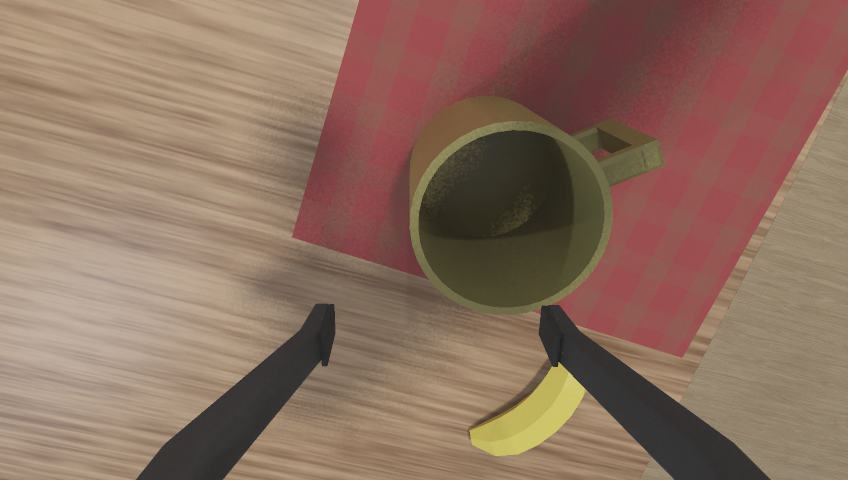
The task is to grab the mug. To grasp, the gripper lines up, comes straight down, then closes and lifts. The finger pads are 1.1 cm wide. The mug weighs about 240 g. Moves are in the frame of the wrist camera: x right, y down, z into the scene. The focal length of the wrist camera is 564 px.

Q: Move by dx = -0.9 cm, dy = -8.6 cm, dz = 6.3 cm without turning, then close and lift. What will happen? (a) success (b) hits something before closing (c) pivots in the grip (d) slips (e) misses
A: b

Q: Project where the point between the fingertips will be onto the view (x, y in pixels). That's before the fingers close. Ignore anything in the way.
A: (413, 100)

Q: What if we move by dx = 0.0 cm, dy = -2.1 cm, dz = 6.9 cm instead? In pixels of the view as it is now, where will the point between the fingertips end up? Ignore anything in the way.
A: (434, 249)

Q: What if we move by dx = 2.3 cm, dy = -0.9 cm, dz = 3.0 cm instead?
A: (498, 284)
